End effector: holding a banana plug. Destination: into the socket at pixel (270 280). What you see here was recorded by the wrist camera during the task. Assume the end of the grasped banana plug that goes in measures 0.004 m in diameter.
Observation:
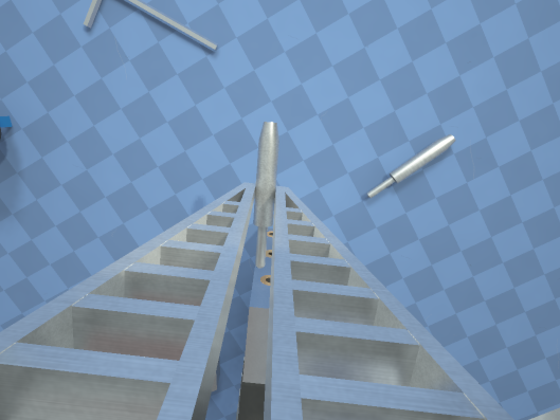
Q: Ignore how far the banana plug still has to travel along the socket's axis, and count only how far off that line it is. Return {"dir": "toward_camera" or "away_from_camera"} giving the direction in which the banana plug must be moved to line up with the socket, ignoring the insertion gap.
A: {"dir": "away_from_camera"}
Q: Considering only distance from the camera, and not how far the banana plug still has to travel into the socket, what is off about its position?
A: It is too close to the camera
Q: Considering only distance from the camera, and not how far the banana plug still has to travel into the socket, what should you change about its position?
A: Move it farther from the camera
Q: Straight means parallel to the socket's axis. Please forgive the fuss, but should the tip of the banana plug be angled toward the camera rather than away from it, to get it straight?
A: No
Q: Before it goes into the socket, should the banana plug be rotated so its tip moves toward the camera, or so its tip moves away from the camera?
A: It should be rotated so its tip moves away from the camera.
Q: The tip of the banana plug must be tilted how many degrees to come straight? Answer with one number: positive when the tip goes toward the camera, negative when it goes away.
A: -3°
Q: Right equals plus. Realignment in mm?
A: 5 mm
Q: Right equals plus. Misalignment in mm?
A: -5 mm
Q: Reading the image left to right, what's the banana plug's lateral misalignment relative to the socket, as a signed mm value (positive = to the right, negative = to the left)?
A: -5 mm
